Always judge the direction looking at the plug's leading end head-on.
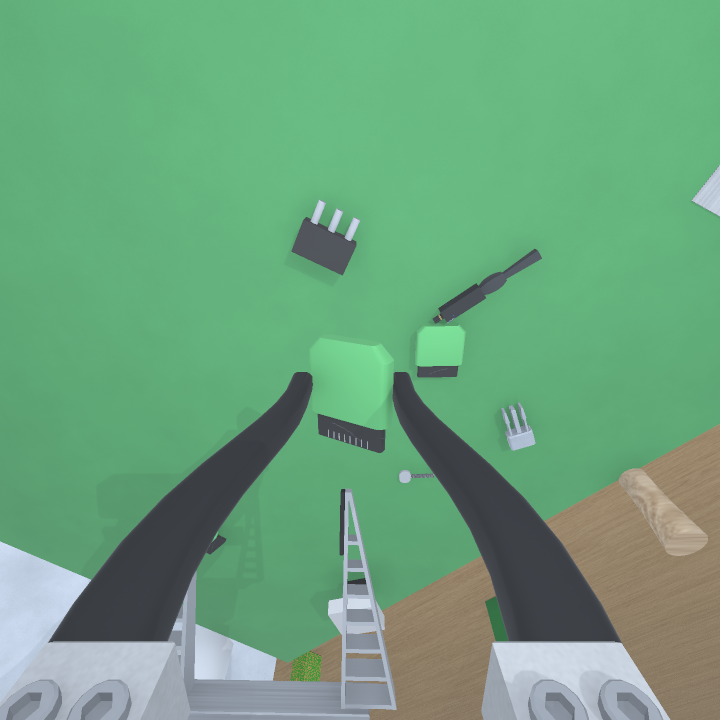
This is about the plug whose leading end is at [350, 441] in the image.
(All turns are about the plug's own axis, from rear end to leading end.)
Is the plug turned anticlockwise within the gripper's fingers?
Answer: Yes
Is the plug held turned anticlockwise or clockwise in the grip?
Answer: Anticlockwise
